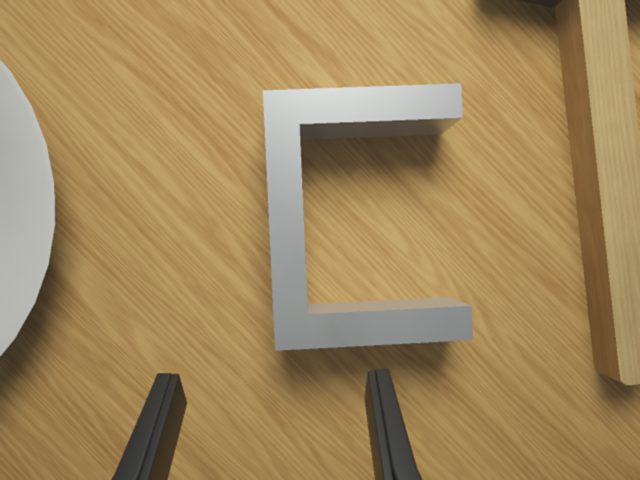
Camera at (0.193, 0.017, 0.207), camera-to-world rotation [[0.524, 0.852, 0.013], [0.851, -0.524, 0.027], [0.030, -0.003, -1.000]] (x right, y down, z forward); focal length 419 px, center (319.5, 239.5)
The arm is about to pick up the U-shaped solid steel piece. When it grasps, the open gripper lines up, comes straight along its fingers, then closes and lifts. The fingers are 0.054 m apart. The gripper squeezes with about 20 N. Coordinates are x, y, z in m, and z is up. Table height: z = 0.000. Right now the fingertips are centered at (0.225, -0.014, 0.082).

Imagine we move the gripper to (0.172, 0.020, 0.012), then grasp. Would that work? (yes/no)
yes

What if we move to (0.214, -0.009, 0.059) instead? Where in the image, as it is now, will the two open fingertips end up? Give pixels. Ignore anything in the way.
(198, 330) and (351, 328)

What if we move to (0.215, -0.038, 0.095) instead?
(71, 421) and (277, 416)
